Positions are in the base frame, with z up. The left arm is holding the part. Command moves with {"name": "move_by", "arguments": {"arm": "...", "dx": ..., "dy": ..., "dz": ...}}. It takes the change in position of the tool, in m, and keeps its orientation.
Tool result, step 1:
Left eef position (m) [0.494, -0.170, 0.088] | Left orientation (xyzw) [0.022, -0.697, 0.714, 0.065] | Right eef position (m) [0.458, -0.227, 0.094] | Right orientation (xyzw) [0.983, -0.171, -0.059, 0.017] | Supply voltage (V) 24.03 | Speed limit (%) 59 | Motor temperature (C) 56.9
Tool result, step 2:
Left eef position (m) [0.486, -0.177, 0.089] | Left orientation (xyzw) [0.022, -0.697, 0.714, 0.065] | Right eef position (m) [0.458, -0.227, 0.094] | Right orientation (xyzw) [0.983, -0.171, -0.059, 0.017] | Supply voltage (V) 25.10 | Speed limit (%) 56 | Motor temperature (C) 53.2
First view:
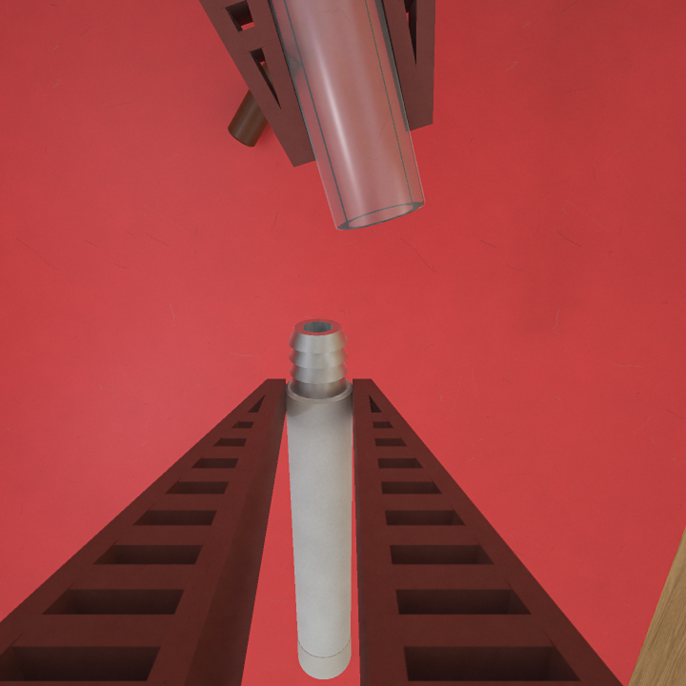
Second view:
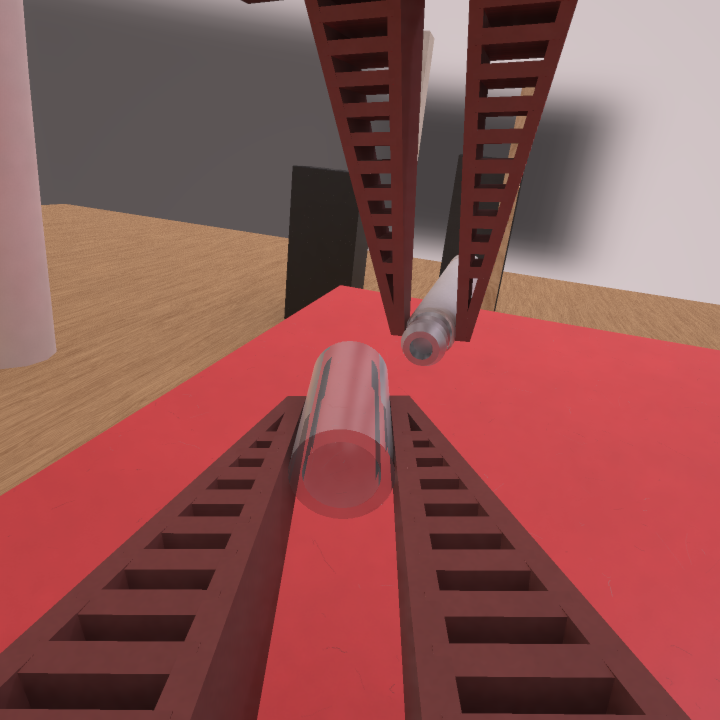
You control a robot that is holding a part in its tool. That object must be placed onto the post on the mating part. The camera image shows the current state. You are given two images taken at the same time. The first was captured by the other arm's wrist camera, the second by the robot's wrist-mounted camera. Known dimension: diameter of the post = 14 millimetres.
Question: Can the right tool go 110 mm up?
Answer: {"name": "move_by", "arguments": {"arm": "right", "dx": 0.000, "dy": 0.000, "dz": 0.110}}
